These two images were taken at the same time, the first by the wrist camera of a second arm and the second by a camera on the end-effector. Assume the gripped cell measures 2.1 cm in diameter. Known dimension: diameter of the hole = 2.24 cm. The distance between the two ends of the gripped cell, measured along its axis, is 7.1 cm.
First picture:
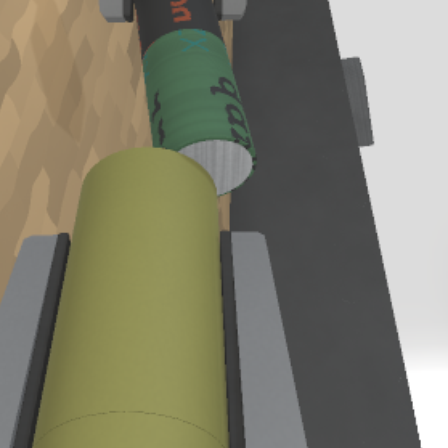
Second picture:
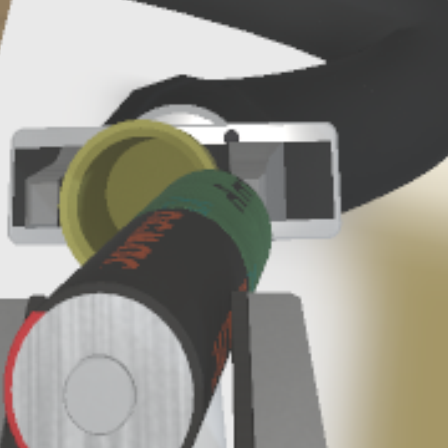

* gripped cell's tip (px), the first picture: (207, 170)
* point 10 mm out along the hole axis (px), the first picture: (151, 161)
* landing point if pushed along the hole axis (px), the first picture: (208, 179)
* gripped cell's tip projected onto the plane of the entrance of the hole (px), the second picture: (210, 231)
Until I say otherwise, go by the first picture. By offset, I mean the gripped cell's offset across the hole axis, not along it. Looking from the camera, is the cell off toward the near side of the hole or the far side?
Near side
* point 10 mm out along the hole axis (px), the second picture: (135, 206)
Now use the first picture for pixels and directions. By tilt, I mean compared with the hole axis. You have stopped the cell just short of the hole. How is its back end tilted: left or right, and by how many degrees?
Left, 8.8°
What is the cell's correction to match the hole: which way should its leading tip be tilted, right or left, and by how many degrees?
Left, 8.8 degrees
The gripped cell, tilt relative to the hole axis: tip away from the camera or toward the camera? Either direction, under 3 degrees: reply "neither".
away
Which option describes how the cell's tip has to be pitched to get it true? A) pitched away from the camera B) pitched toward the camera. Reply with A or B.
B
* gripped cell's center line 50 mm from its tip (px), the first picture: (175, 13)
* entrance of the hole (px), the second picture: (140, 203)
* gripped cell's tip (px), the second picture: (210, 233)
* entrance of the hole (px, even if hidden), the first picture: (149, 197)
